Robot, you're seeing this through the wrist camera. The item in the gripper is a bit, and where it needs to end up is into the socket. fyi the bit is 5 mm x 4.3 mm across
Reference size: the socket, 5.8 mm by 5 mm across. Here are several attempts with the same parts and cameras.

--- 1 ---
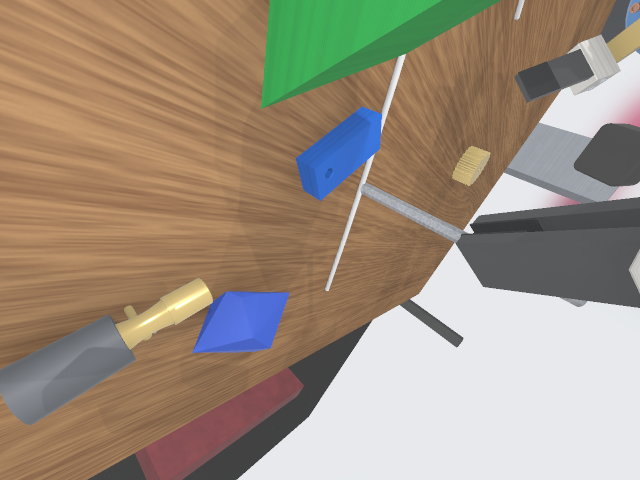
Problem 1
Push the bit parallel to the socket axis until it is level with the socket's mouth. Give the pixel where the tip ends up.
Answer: (329, 169)

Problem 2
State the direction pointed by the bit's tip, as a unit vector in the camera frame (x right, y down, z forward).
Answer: [-0.71, -0.51, 0.48]

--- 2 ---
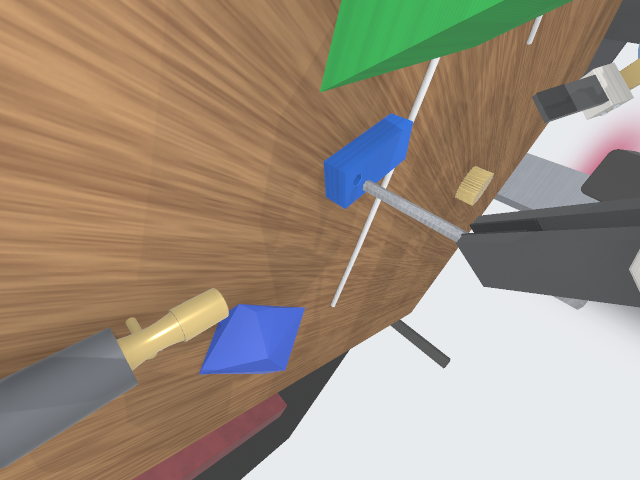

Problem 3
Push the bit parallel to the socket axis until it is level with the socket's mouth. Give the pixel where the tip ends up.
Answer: (357, 180)

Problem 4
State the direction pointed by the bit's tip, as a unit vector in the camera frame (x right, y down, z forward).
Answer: [-0.69, -0.53, 0.49]

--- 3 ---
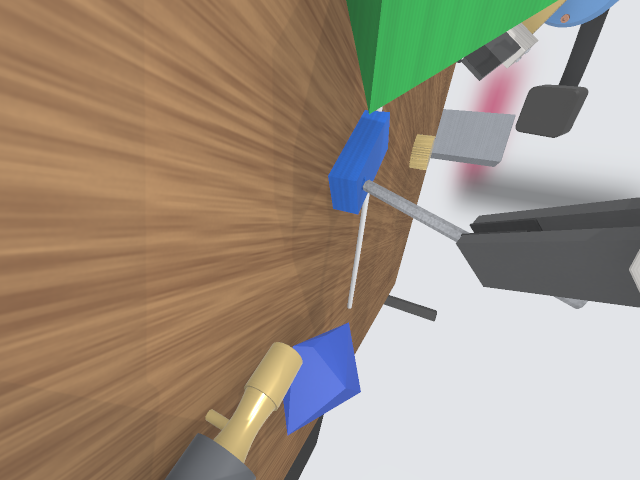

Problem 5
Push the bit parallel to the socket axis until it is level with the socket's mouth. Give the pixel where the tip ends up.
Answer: (362, 184)

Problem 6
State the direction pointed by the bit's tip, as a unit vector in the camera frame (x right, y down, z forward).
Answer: [-0.69, -0.53, 0.49]

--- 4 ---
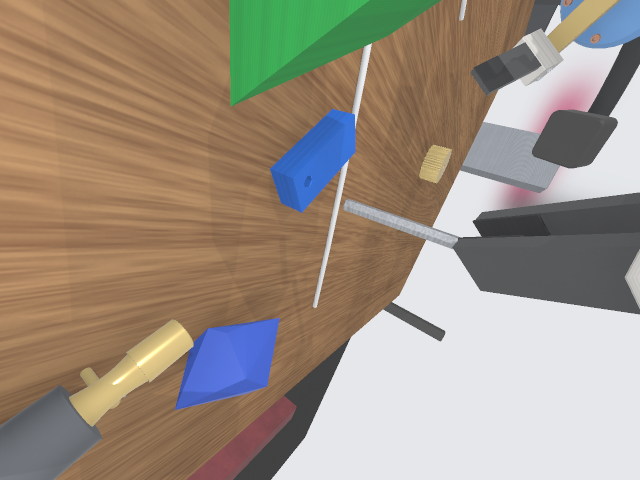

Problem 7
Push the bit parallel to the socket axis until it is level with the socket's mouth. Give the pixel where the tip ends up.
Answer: (306, 188)

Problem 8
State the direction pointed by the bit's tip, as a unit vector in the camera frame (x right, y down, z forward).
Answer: [-0.87, -0.37, 0.34]

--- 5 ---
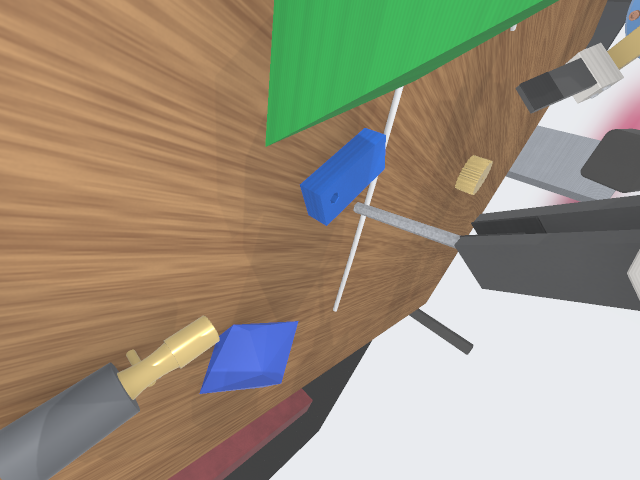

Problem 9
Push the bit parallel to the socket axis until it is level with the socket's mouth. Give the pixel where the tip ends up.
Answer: (338, 197)

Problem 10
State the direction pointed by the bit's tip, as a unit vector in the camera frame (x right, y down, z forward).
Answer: [-0.74, -0.36, 0.57]

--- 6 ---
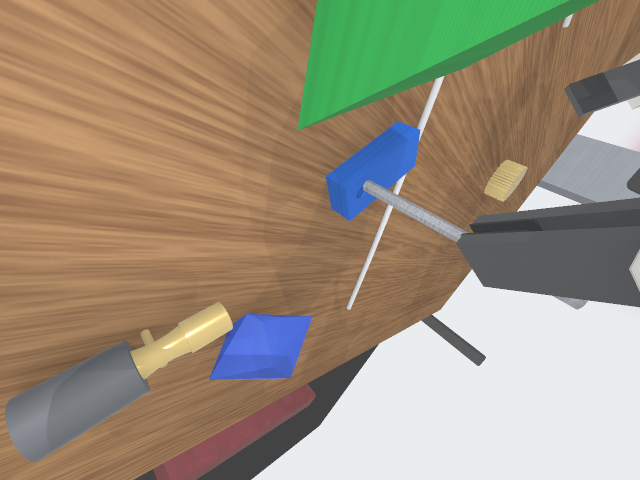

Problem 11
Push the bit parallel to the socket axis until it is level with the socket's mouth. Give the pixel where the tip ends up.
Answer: (365, 184)

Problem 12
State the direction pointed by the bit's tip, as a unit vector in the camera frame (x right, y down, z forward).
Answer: [-0.69, -0.53, 0.49]

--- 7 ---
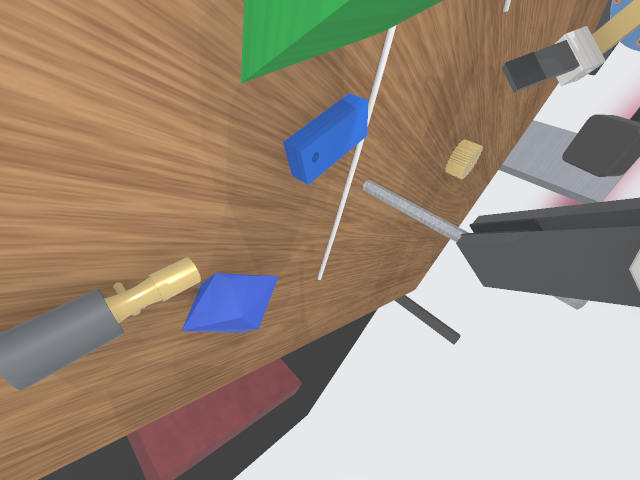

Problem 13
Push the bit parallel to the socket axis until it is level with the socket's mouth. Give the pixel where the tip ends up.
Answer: (316, 157)

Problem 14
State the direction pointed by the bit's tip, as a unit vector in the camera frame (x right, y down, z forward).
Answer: [-0.69, -0.53, 0.49]
